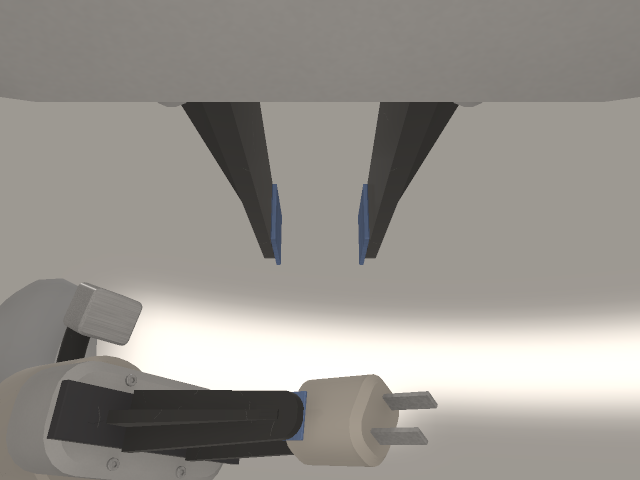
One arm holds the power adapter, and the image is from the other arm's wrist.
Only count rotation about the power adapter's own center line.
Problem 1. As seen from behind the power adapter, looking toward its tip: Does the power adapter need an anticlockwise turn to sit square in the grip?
No

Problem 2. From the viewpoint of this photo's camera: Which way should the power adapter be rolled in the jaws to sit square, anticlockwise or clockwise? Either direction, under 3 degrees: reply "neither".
Anticlockwise

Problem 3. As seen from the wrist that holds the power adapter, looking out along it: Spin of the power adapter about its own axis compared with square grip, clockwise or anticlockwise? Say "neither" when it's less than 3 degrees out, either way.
Anticlockwise
